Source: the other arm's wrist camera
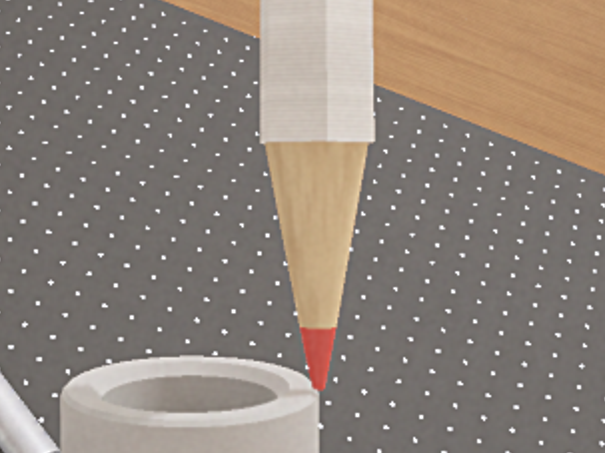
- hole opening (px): [189, 385]
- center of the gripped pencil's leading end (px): [318, 388]
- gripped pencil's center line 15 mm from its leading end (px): [316, 200]
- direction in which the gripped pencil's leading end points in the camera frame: [0.00, 0.99, -0.13]
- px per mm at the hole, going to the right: 12.2
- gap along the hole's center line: 0 mm
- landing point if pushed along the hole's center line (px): [318, 391]
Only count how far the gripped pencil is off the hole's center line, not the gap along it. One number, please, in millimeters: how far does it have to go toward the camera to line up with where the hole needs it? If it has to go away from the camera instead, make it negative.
-2 mm
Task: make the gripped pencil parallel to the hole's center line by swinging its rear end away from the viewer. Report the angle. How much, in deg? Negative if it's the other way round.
-6
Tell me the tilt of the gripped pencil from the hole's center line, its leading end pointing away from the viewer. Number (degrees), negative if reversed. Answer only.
-6
